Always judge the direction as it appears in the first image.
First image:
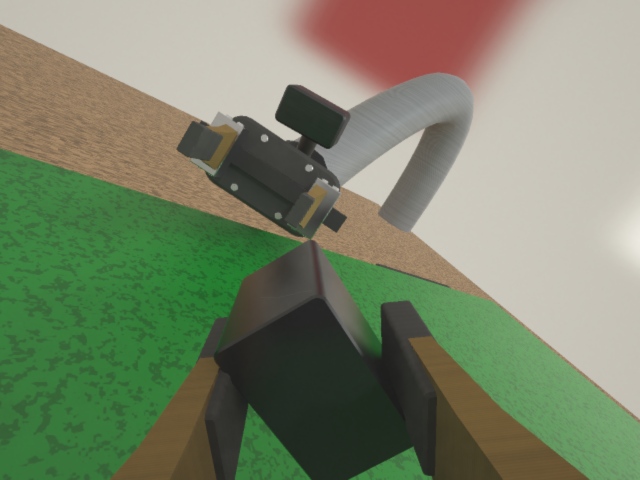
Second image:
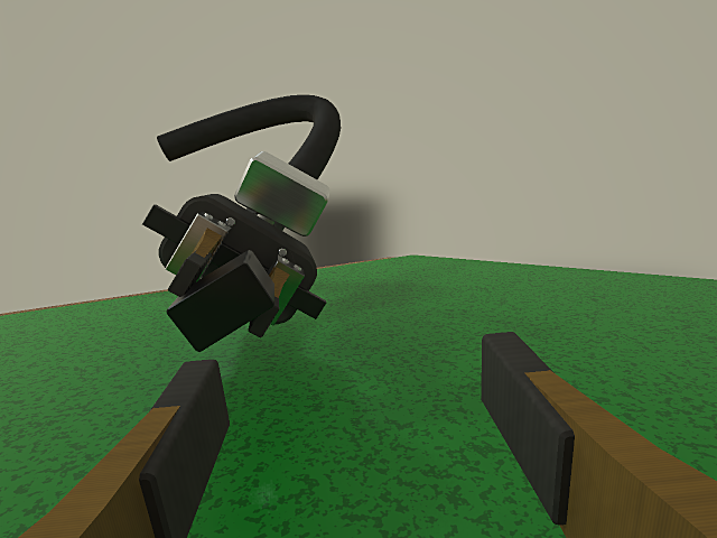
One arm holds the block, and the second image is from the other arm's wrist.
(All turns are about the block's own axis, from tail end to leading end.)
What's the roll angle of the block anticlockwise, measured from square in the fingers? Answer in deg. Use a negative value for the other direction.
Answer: 26.7
